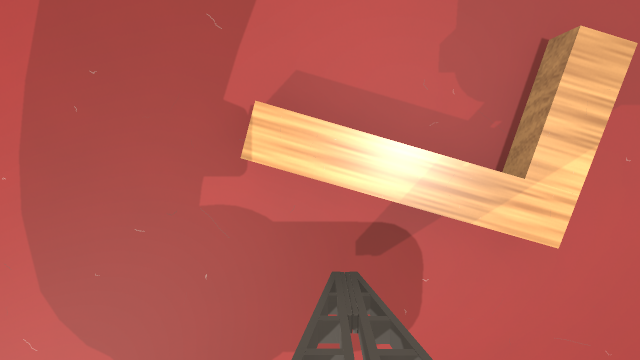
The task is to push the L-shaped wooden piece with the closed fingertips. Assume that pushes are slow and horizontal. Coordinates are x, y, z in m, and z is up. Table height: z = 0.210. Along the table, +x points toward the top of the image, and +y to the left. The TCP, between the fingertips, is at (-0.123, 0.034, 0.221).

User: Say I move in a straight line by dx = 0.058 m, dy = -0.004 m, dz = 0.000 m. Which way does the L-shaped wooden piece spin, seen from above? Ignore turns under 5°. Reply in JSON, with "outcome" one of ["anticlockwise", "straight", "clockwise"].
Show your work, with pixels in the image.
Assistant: The push goes from (344, 279) to (357, 131).
In the image, it goes mostly up.
The center of mass is at (453, 156).
The push's line passes left of the center of mass.
Pushing up, left of the center of mass, turns it clockwise.
Answer: {"outcome": "clockwise"}
